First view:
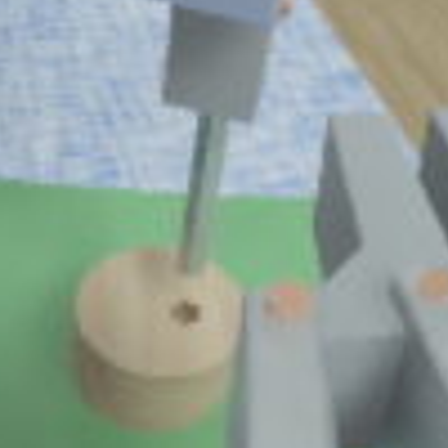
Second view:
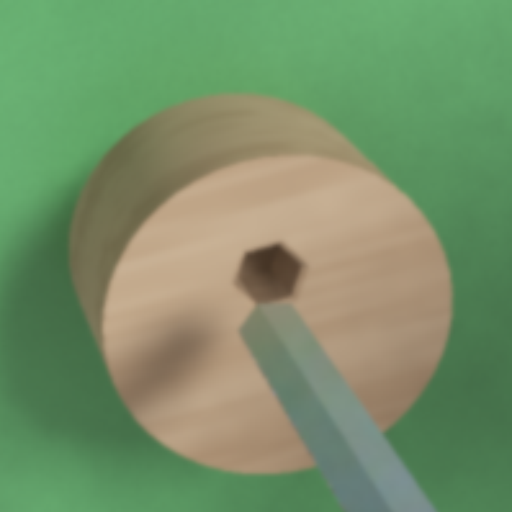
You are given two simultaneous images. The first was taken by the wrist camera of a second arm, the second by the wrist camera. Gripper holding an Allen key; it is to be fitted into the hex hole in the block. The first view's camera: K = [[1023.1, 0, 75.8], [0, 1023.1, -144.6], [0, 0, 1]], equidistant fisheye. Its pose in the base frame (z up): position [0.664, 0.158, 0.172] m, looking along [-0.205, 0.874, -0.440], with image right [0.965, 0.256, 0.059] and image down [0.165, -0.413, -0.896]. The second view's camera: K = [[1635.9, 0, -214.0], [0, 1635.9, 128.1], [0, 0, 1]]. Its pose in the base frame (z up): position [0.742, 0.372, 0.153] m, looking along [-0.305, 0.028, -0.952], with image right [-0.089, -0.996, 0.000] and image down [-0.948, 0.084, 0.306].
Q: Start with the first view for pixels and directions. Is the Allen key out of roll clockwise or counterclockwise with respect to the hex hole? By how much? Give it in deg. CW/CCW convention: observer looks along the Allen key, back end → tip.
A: Clockwise, 16.9°

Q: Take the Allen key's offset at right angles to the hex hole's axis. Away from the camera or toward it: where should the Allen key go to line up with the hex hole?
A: Toward it
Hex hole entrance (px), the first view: x=185, y=310
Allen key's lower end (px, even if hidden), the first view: x=191, y=268
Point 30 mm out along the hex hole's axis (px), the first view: x=202, y=229
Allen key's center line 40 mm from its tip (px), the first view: x=210, y=146
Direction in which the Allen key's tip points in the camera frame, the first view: [-0.03, 0.90, 0.44]
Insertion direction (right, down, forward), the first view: [-0.06, 0.90, 0.44]
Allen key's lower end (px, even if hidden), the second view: x=270, y=328
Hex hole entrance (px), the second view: x=269, y=276
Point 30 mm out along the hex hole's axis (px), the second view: x=352, y=392
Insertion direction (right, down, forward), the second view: [0.00, -0.31, 0.95]
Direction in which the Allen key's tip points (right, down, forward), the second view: [-0.01, -0.33, 0.94]
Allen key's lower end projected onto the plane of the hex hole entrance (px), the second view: x=241, y=284
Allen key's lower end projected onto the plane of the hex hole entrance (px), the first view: x=184, y=300

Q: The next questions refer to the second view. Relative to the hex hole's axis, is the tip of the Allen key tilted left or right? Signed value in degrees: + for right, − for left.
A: -0.4
